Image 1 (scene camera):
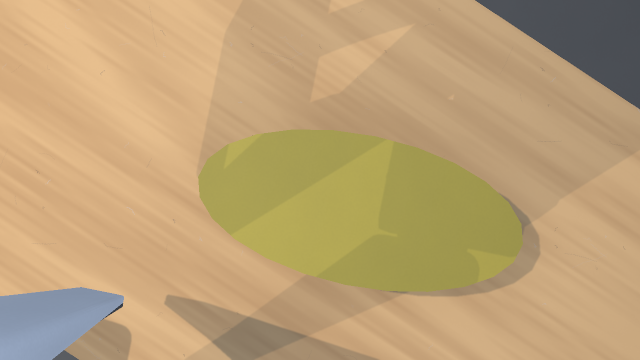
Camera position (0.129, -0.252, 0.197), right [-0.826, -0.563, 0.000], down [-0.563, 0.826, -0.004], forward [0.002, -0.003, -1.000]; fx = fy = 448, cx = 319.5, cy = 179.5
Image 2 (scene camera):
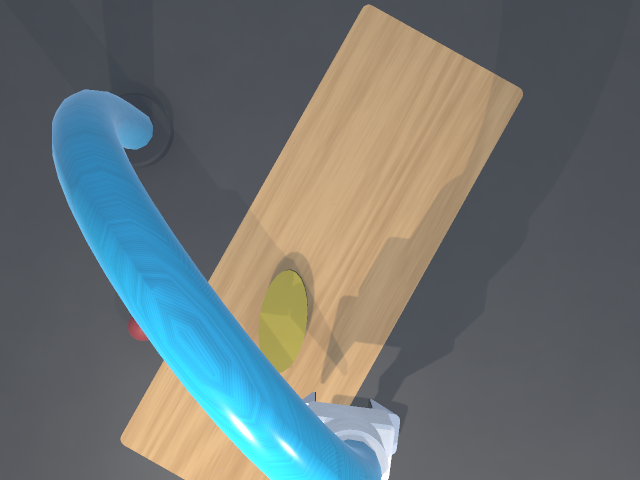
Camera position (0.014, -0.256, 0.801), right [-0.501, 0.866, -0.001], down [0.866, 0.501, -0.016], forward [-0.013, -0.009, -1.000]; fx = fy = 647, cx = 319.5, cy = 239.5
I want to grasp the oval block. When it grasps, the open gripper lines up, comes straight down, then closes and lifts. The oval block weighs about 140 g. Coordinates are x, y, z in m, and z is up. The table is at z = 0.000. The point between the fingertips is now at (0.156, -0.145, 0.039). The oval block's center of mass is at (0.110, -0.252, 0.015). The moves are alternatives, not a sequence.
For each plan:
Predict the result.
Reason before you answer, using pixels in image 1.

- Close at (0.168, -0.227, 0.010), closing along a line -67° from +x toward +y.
Open fingertips: (193, 250) and (222, 104)
Their height above the table: 0.010 m
Way in: clear.
The fingers overlap it by 0.020 m from their tips.
They meet a corner or a slope.
That's too steep for friction to hold.
Answer: It slips out as the fingers close.

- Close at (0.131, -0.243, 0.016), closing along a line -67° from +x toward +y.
Open fingertips: (286, 272) and (316, 121)
Their height above the table: 0.016 m
Way in: clear.
The fingers overlap it by 0.014 m from their tips.
Width at the pads: 0.054 m
Once gripped, the pads press on it head-on.
Weight: about 140 g
Center of mass: (357, 208), 0.023 m horizontally from the middle of where it's gripped
The pads can hold that.
Answer: It's held firmly, and lifts cleanly.

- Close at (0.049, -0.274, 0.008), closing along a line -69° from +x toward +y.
Open fingertips: (489, 316) and (523, 173)
Their height above the table: 0.008 m
Way in: clear.
The fingers overlap it by 0.022 m from their tips.
They meet a corner or a slope.
That's too steep for friction to hold.
Answer: It slips out as the fingers close.

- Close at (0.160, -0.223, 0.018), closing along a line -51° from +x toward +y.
Open fingertips: (206, 120) and (218, 275)
Their height above the table: 0.018 m
Way in: clear.
The fingers overlap it by 0.012 m from their tips.
They meet a corner or a slope.
That's too steep for friction to hold.
Answer: It slips out as the fingers close.

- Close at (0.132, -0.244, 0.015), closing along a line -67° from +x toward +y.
Open fingertips: (286, 269) and (317, 119)
Their height above the table: 0.015 m
Way in: clear.
The fingers overlap it by 0.014 m from their tips.
Width at the pads: 0.054 m
Once gripped, the pads press on it about 5° from head-on.
Weight: about 140 g
Center of mass: (357, 208), 0.023 m horizontally from the middle of where it's gripped
The pads can hold that.
Answer: It's held firmly, and lifts cleanly.

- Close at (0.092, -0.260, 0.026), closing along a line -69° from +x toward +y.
Open fingertips: (393, 298) and (430, 139)
Their height above the table: 0.026 m
Way in: clear.
The fingers overlap it by 0.003 m from their tips.
Width at the pads: 0.054 m
Once gripped, the pads press on it head-on.
Weight: about 140 g
Center of mass: (357, 208), 0.020 m horizontally from the middle of where it's gripped
The pads can hold that.
Answer: It's held firmly, and lifts cleanly.

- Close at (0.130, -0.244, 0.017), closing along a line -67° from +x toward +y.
Open fingertips: (291, 273) and (321, 122)
Their height above the table: 0.017 m
Way in: clear.
The fingers overlap it by 0.013 m from their tips.
Width at the pads: 0.054 m
Once gripped, the pads press on it head-on.
Weight: about 140 g
Center of mass: (357, 208), 0.021 m horizontally from the middle of where it's gripped
The pads can hold that.
Answer: It's held firmly, and lifts cleanly.

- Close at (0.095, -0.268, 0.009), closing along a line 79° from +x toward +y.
Open fingertips: (355, 247) and (459, 143)
Their height above the table: 0.009 m
Way in: a finger hits the oval block at (343, 244).
Answer: A finger hits the oval block on the way in.
